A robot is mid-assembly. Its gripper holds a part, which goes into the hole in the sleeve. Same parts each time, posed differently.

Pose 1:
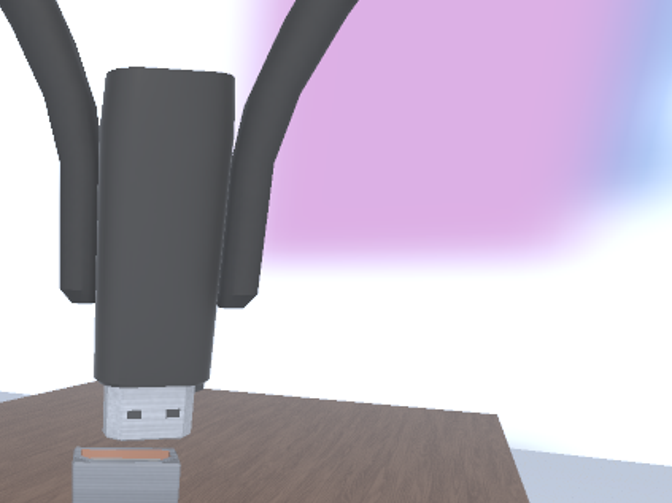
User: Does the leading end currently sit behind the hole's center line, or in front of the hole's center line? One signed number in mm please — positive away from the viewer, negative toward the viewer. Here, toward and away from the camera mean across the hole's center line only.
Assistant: 2.0
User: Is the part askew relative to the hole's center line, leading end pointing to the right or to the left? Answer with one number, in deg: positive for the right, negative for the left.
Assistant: -1
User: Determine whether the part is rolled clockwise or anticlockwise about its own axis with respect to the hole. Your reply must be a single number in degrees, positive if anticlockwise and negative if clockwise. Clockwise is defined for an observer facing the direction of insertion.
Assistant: 12

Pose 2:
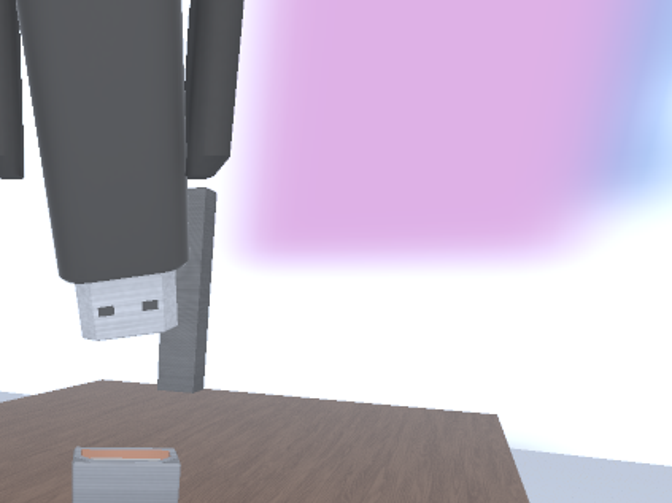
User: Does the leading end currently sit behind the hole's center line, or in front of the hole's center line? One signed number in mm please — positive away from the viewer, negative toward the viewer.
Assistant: 0.0
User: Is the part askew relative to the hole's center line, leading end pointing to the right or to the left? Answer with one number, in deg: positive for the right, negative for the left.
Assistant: 7
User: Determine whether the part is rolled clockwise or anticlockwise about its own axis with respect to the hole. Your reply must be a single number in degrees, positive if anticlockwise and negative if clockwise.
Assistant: 1

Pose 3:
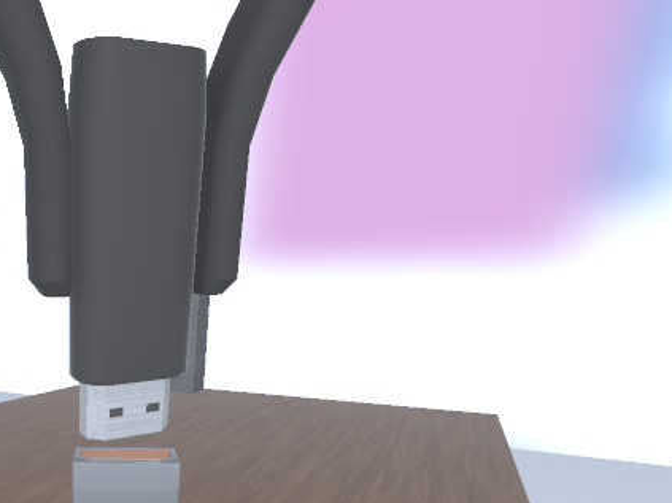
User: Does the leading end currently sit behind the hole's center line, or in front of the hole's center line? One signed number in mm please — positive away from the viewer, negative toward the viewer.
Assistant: -1.9
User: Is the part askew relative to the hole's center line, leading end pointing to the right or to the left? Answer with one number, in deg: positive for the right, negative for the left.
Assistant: 0
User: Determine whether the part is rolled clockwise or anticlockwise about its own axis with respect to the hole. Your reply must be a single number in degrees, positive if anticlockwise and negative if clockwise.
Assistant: 26
